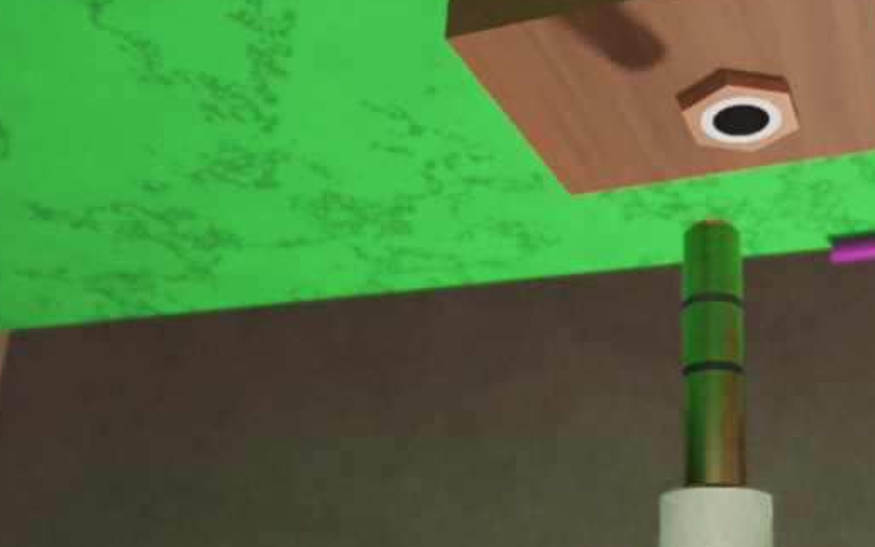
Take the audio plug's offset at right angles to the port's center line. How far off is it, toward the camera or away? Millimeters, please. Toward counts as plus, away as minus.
-1 mm
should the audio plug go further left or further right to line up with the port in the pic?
further right
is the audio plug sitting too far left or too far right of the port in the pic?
too far left
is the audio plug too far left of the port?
yes
